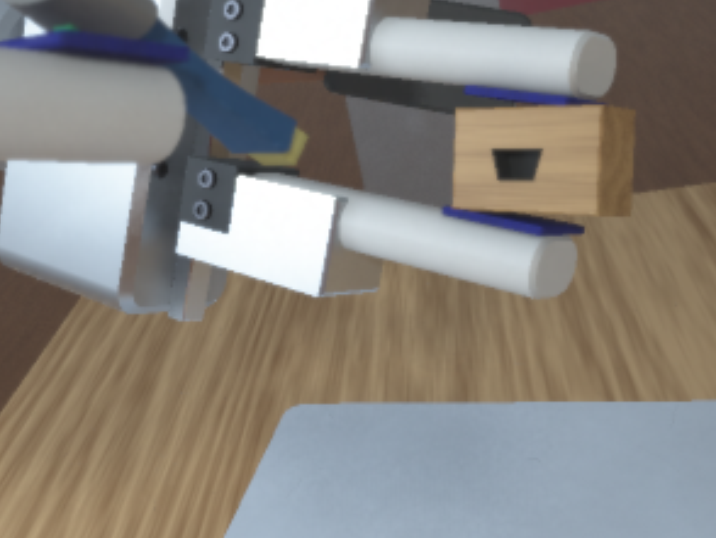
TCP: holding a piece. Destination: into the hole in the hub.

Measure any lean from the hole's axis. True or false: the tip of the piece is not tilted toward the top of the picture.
True

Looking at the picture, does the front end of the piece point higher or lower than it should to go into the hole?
lower

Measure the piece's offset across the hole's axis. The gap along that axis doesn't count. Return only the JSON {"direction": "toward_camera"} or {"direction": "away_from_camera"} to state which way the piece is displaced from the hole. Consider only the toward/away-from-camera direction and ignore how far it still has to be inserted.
{"direction": "away_from_camera"}

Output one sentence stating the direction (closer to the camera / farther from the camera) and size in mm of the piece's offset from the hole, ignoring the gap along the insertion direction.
The piece is 9.2 mm farther from the camera.
